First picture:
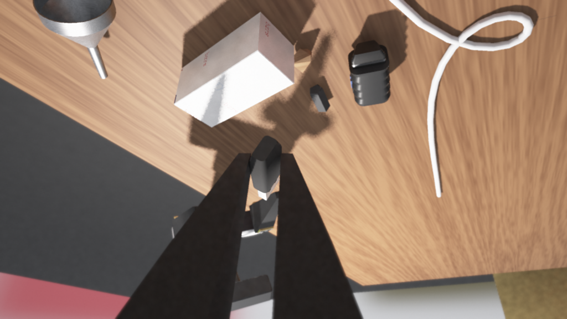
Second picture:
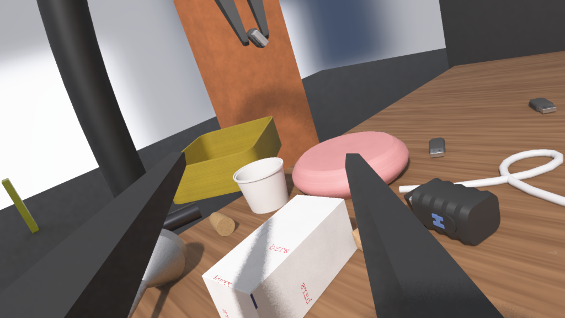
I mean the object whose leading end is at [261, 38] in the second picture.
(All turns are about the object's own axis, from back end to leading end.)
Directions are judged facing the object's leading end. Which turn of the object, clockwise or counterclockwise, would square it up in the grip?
Clockwise
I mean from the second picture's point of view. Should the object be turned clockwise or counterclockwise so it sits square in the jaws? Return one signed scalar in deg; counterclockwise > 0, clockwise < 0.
-29
